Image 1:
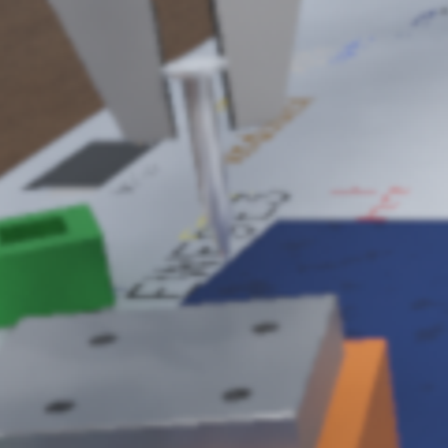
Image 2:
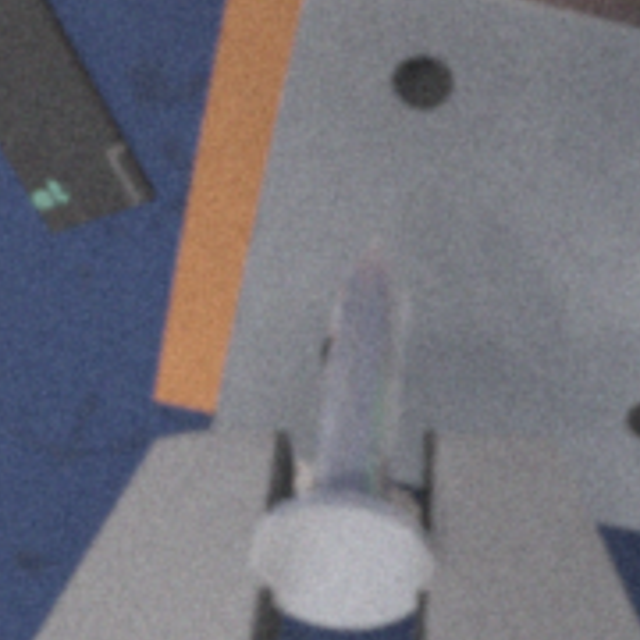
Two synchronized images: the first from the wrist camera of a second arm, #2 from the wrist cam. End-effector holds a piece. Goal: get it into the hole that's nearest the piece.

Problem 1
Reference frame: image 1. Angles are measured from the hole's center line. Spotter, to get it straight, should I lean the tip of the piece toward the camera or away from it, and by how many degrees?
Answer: Away from the camera, 2°
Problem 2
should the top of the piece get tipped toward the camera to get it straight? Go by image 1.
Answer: yes
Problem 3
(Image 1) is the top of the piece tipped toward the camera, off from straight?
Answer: no
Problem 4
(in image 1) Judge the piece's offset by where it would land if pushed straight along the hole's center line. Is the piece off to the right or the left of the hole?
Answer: It's off to the right.
